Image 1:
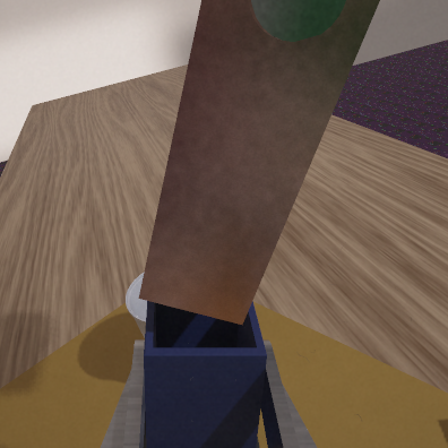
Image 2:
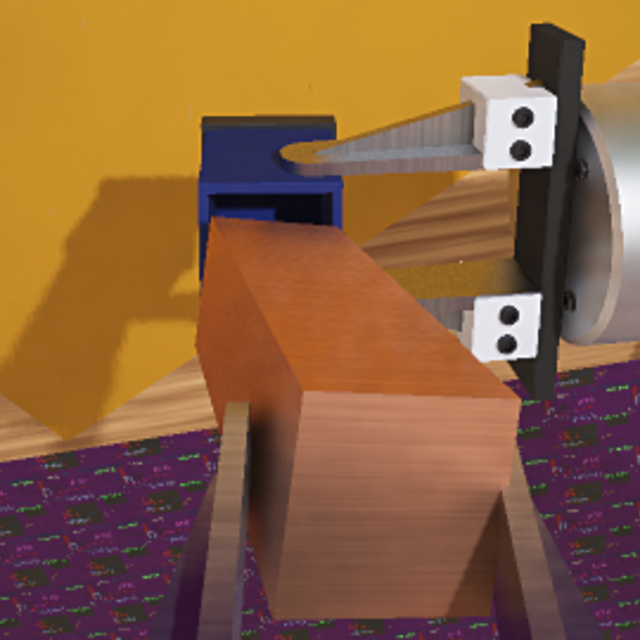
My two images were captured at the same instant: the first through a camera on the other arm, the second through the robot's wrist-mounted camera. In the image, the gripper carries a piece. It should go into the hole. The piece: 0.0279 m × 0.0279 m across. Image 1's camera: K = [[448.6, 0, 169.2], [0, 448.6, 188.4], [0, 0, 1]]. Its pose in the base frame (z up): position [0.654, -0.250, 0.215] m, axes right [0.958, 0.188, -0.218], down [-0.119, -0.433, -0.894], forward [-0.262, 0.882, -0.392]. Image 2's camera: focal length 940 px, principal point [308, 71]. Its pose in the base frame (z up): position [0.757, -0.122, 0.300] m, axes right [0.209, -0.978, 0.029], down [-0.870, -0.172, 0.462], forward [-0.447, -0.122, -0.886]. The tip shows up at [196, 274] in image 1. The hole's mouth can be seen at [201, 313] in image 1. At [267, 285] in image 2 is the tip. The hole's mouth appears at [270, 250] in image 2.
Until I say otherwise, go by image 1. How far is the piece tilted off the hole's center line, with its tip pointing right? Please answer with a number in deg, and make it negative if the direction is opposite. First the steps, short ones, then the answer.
Tip at [196, 274]
50 mm back along its center line: [243, 117]
If it were straight, that would be at [201, 102]
The difference has a component of 41.9 px right
At about 4.33 px/mm, that's 41.9 / 4.33 = 9.7 mm
Its rear end leans asin(9.7 / 50) = 11° that way, so its tip points left
So: -11
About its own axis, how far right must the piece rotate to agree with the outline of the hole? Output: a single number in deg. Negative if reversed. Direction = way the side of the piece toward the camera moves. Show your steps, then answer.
Across its tip, its midline runs from [149, 262] to [243, 286]
Matched to the hole, that would run from [148, 267] to [243, 281]
So it's rolled about 9° left
So: +9
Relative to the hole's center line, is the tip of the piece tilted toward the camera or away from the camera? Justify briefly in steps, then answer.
If it were straight, the piece would be seen about 54° from end-on
It's seen about 46° from end-on
Its rear end leans 54 - 46 = 8° toward the camera, so its tip points away from the camera
So: Away
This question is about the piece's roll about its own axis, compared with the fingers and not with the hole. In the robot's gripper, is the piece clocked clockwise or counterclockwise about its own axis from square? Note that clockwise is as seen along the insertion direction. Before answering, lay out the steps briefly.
Across its tip, its midline runs from [149, 262] to [243, 286]
Square in the fingers, that would run from [148, 266] to [243, 282]
So it's rolled about 7° clockwise
So: Clockwise
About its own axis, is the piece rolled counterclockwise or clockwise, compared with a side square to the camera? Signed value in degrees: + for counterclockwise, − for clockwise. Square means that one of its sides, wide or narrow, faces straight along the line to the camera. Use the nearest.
+5
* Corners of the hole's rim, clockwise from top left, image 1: [155, 284], [241, 284], [257, 348], [152, 348]
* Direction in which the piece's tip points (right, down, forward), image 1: [-0.18, 0.81, 0.56]
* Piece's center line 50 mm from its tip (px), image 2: [321, 375]
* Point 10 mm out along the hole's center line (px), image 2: [271, 270]
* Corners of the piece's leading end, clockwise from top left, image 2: [211, 216], [337, 226], [321, 351], [194, 345]
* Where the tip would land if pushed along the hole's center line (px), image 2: [266, 257]
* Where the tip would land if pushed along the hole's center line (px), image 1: [195, 310]
